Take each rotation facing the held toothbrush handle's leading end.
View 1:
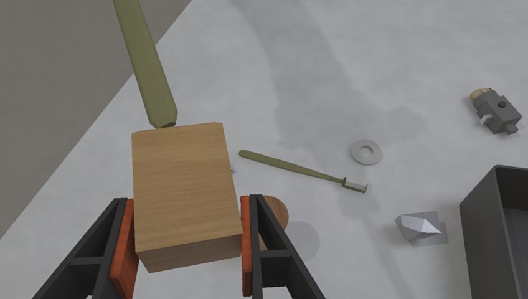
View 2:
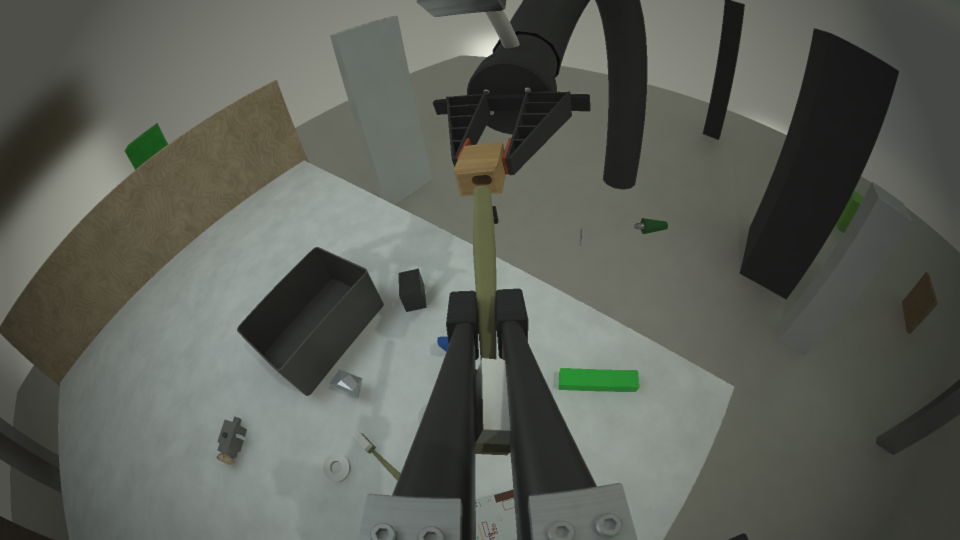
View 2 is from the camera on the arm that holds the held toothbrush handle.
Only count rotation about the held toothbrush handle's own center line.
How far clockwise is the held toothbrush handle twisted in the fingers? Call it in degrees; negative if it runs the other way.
-14

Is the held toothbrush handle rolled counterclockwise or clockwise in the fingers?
counterclockwise
